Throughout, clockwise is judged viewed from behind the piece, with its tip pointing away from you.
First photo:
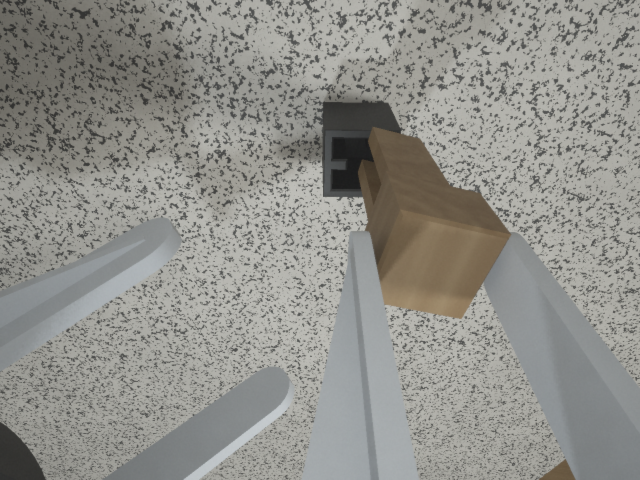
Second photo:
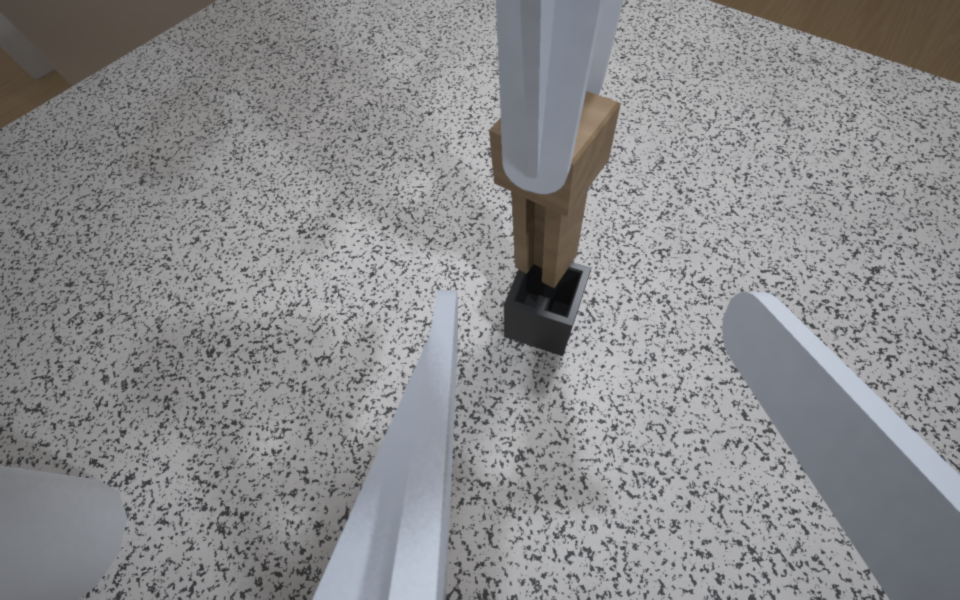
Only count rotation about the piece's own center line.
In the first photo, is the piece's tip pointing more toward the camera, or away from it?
away

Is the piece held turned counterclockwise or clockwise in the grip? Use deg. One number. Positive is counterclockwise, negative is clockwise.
-13
